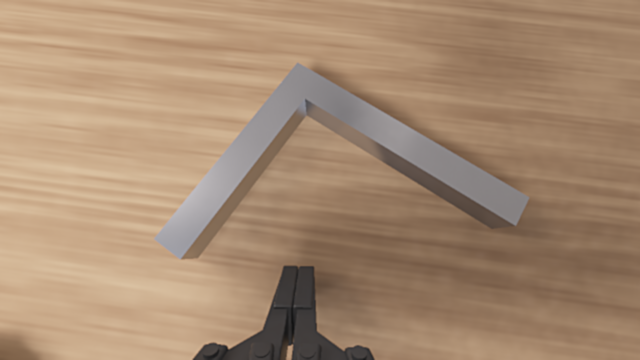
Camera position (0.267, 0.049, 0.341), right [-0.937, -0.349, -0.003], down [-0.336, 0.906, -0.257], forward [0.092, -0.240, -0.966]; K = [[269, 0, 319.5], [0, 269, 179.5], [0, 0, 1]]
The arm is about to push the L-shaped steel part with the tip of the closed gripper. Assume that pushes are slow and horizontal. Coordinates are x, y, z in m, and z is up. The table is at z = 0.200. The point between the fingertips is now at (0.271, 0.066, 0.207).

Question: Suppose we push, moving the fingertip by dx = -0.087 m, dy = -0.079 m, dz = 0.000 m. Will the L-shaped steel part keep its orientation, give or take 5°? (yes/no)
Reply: no
